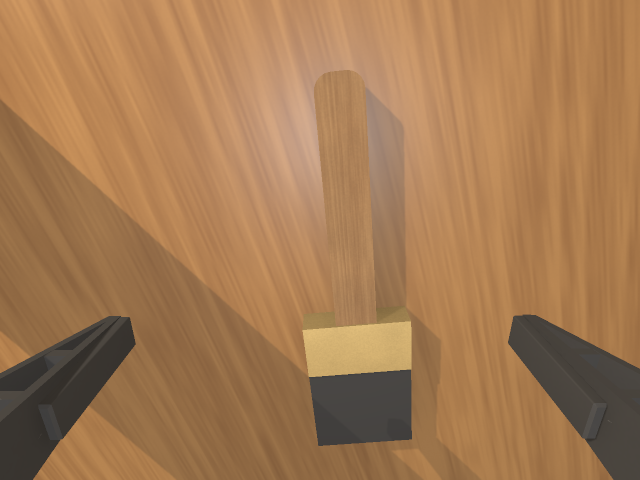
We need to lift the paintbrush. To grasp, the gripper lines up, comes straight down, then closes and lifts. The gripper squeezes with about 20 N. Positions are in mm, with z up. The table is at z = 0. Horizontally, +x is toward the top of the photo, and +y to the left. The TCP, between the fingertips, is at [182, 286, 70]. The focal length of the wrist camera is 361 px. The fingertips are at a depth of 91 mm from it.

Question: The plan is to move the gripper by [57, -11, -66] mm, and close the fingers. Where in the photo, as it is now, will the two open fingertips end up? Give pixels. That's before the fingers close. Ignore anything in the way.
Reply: [222, 95] and [480, 94]

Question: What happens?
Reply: It's held firmly, and lifts cleanly.
